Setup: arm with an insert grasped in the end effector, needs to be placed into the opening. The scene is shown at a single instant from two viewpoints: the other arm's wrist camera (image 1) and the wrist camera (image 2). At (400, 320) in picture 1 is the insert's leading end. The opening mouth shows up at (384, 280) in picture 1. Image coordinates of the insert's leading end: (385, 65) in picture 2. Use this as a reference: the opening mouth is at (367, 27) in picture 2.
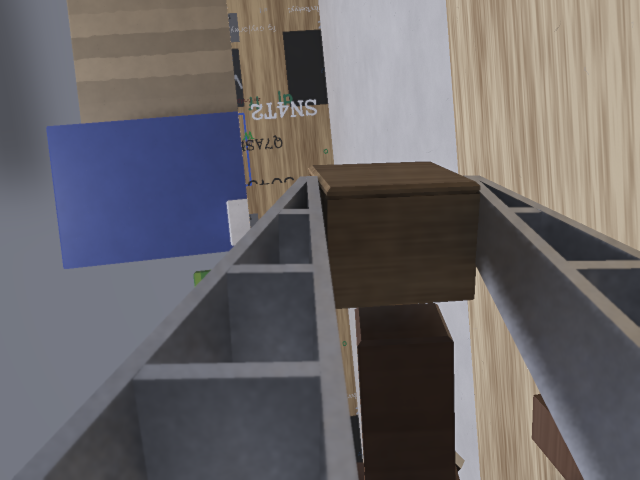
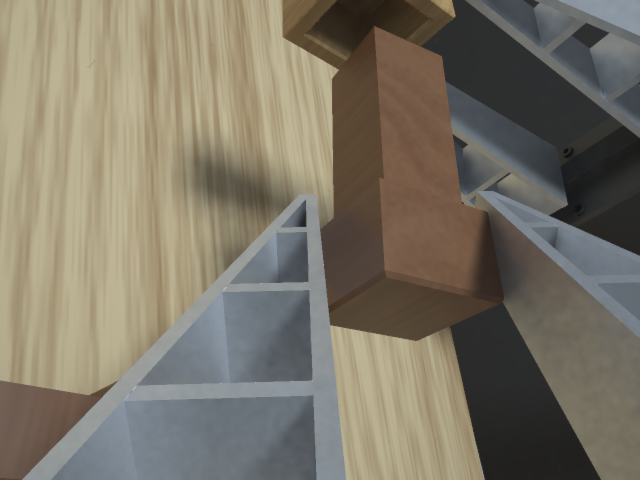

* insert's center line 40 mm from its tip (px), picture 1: (405, 457)
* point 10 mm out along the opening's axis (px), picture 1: (384, 316)
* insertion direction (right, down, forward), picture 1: [-0.01, -0.97, -0.25]
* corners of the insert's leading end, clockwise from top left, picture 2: (375, 27), (436, 54), (394, 97), (336, 75)
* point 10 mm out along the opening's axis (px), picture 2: (370, 52)
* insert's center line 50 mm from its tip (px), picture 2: (396, 216)
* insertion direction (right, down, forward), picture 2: [-0.03, -0.85, 0.52]
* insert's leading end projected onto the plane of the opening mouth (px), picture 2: (382, 45)
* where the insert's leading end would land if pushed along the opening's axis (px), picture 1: (400, 290)

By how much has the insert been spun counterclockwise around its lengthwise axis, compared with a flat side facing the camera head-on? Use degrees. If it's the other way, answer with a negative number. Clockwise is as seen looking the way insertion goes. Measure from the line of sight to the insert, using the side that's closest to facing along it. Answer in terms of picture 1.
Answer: -5

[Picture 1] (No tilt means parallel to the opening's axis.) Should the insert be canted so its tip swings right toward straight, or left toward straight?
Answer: Right

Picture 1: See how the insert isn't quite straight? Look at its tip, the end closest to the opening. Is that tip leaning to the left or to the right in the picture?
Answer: Left

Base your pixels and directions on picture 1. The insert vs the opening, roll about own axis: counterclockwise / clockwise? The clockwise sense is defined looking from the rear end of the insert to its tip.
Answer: counterclockwise

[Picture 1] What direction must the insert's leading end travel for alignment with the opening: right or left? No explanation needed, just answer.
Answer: left

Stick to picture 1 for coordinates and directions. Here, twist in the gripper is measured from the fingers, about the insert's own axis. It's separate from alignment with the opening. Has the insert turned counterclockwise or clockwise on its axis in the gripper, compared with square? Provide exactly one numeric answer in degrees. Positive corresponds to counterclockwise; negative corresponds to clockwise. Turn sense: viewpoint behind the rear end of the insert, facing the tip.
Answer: -28

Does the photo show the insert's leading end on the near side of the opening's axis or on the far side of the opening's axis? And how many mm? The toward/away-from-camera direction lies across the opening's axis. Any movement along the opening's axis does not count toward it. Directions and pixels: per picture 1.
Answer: near side, 7 mm

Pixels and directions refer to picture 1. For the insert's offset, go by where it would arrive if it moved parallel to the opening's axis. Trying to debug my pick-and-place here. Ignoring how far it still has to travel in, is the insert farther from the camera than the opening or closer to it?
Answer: Closer

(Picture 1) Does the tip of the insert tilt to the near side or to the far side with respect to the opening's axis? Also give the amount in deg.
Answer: near side, 1°
